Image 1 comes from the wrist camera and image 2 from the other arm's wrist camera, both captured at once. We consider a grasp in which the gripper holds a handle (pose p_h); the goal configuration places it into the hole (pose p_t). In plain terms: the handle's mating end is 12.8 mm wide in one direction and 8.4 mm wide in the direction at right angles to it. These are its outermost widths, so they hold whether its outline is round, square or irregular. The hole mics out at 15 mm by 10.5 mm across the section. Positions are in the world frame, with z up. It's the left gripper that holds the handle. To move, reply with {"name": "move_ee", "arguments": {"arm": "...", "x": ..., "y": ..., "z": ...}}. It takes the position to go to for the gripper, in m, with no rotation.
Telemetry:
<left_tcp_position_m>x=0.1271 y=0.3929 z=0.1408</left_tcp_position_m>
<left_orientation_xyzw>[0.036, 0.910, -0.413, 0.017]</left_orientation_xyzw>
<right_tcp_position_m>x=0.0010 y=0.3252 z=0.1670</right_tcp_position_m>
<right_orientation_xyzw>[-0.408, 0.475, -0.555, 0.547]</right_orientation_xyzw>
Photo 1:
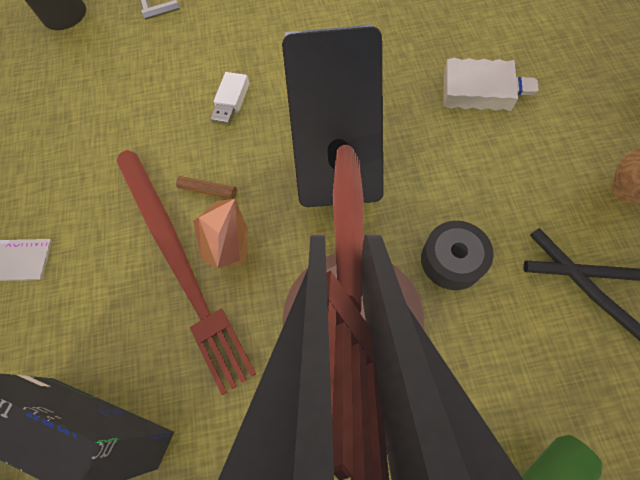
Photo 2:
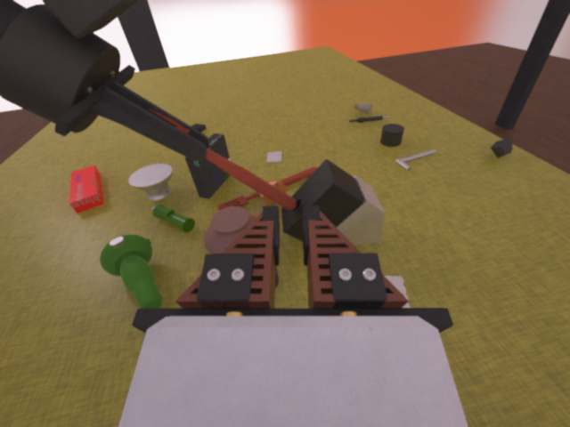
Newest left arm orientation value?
[0.036, 0.910, -0.413, 0.017]
